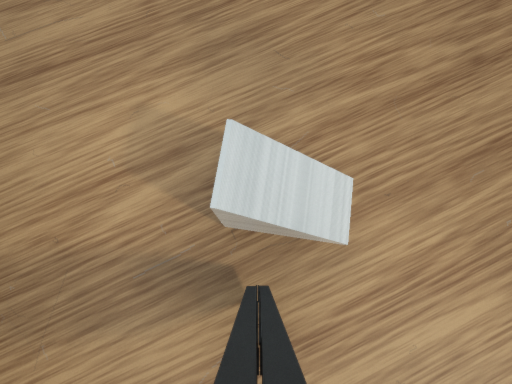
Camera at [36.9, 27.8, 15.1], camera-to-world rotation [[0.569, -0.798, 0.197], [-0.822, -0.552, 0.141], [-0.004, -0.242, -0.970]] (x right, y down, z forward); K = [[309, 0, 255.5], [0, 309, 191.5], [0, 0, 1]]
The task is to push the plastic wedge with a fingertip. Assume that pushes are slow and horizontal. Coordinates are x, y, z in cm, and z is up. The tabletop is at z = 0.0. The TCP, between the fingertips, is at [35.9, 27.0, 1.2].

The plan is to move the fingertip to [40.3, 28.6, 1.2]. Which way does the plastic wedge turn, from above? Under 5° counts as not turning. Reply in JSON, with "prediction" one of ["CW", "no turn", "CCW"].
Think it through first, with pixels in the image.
The push goes from [257, 298] to [284, 195].
In the image, it goes mostly up.
The center of mass is at [273, 192].
The push's line passes right of the center of mass.
Pushing up, right of the center of mass, turns it counterclockwise.
Answer: {"prediction": "CCW"}
